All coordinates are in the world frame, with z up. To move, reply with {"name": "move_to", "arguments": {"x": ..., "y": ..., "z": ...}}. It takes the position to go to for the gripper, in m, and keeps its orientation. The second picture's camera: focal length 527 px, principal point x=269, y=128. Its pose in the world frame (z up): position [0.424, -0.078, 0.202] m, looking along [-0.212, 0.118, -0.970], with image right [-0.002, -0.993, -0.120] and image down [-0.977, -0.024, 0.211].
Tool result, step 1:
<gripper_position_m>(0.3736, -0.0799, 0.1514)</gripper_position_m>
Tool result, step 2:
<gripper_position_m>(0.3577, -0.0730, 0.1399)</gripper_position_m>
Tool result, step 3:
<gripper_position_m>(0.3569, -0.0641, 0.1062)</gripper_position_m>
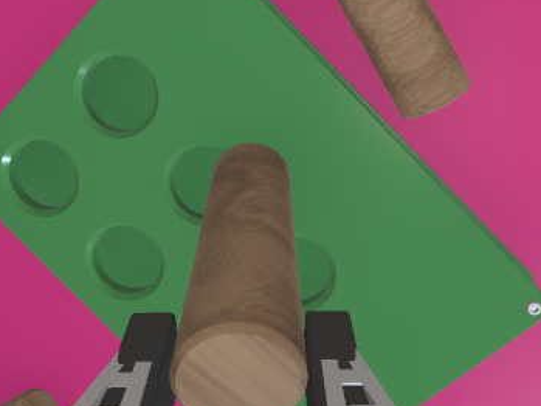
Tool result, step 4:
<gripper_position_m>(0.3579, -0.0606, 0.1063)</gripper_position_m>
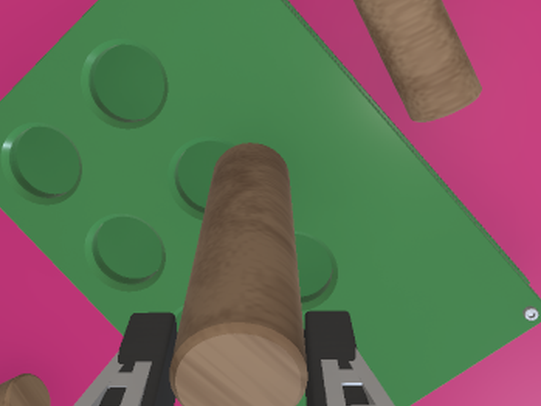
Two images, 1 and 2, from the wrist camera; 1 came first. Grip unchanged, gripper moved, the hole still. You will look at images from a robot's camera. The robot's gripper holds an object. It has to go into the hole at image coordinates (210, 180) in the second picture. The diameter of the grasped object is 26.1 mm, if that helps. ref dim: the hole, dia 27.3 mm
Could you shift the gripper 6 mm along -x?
{"name": "move_to", "arguments": {"x": 0.3519, "y": -0.0606, "z": 0.1063}}
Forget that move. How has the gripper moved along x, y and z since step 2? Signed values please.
(0.0002, 0.0124, -0.0336)
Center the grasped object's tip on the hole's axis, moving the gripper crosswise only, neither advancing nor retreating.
{"name": "move_to", "arguments": {"x": 0.3553, "y": -0.0458, "z": 0.1063}}
